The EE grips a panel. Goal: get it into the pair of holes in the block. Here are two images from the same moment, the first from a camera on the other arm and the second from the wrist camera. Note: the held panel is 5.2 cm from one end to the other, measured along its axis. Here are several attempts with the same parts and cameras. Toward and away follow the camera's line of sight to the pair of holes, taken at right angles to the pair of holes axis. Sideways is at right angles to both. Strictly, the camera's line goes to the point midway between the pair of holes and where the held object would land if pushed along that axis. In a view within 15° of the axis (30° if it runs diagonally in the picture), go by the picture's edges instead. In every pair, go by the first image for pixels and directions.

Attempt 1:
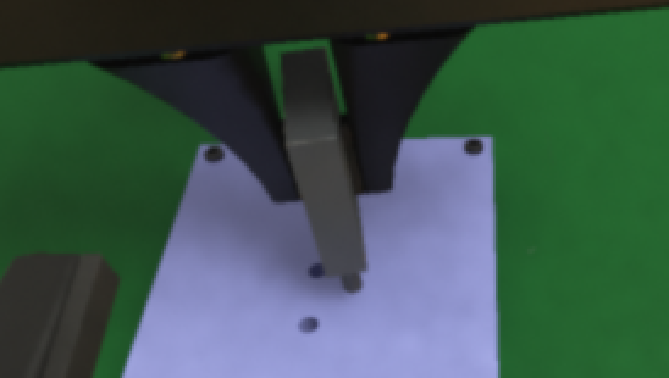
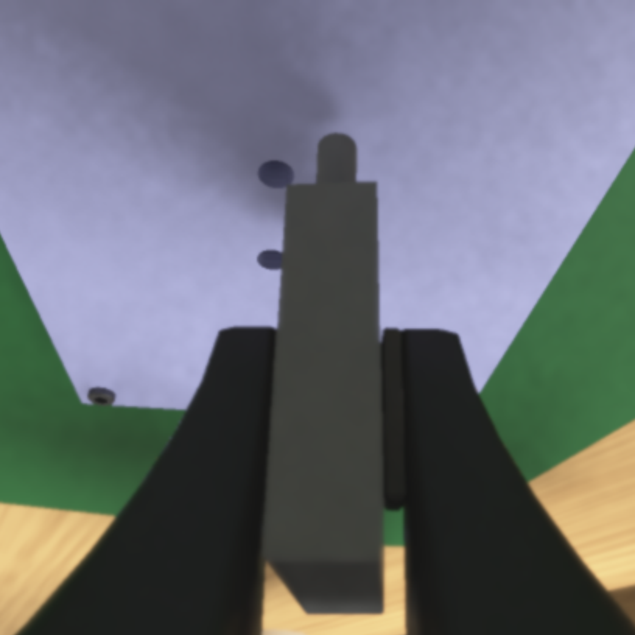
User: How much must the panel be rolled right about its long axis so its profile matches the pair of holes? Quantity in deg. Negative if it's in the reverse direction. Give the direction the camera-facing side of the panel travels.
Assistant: -10

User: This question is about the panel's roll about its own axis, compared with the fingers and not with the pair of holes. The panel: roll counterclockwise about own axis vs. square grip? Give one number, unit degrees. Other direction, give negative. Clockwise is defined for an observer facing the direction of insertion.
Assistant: 4

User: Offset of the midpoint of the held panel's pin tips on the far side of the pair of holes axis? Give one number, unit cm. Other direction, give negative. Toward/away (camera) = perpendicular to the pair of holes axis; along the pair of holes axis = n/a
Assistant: 0.6
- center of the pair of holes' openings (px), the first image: [313, 297]
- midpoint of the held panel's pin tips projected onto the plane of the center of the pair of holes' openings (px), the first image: [352, 268]

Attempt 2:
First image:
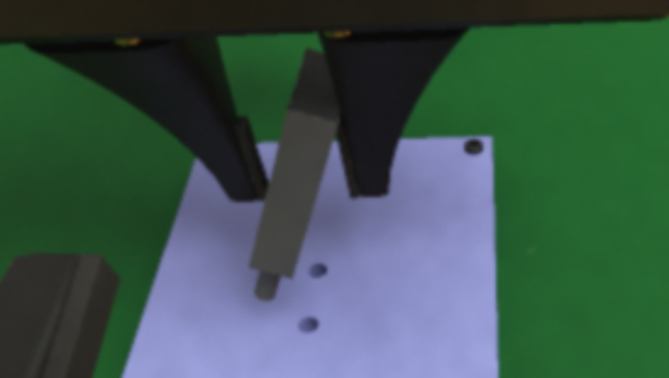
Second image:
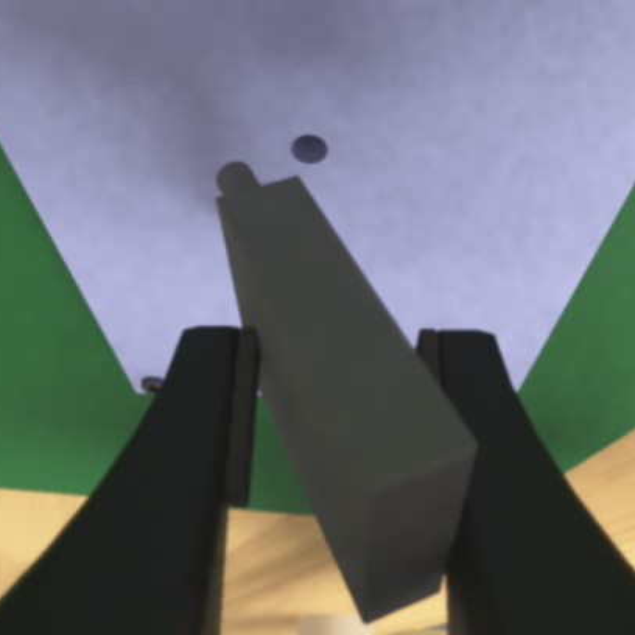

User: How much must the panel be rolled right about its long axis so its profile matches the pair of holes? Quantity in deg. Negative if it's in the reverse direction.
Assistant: -1

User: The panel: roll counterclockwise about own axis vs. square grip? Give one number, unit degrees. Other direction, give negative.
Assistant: 2

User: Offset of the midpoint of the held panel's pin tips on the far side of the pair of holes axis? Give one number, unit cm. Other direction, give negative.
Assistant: 0.5
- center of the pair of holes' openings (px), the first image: [313, 297]
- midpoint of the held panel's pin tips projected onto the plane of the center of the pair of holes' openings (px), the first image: [277, 294]

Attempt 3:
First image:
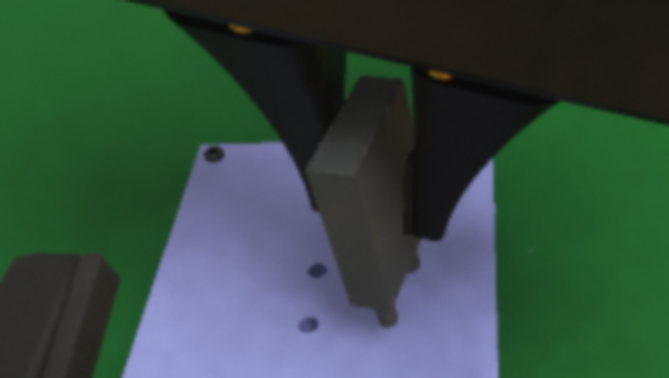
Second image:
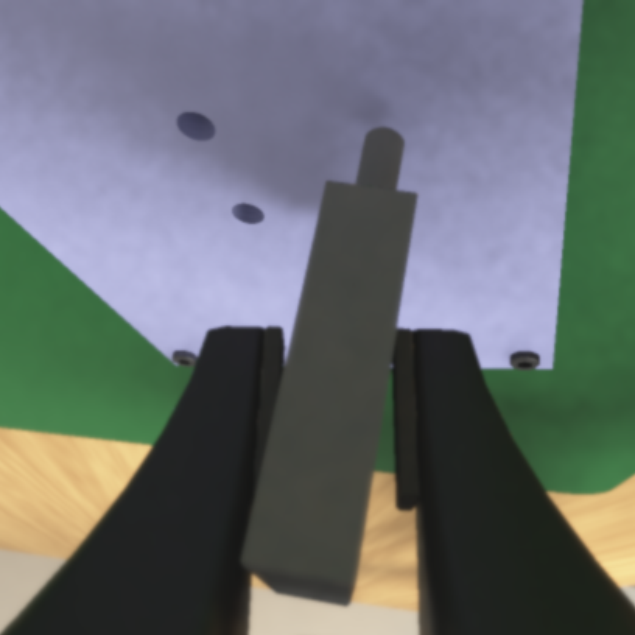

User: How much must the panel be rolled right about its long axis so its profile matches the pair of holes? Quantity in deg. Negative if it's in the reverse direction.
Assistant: 15

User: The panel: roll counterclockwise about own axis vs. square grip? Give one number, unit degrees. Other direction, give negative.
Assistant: 0

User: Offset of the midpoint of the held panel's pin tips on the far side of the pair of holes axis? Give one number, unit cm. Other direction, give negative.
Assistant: -0.8
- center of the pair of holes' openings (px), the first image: [313, 297]
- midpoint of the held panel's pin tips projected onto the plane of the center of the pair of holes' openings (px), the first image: [401, 300]

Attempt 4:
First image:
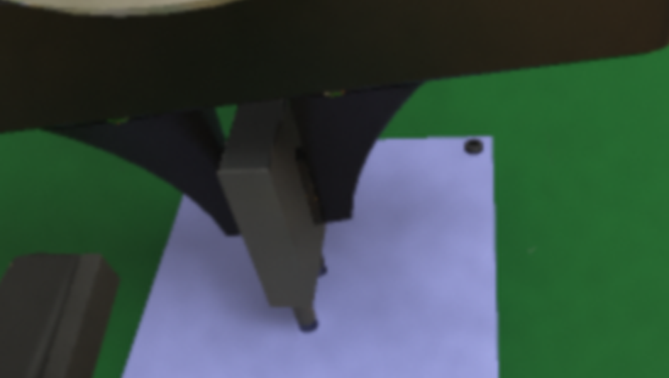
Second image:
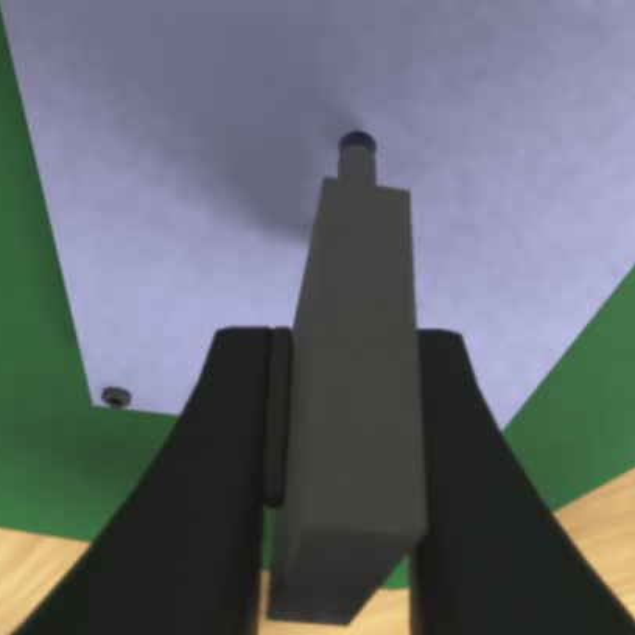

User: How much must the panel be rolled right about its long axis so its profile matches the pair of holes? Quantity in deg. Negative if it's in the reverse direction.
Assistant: 0

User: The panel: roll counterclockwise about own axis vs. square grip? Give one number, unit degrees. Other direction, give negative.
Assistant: -10

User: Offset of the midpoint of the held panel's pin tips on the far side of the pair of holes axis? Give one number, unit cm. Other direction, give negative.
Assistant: 0.0
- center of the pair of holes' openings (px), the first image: [313, 297]
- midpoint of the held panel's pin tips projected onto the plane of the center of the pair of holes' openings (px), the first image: [313, 296]
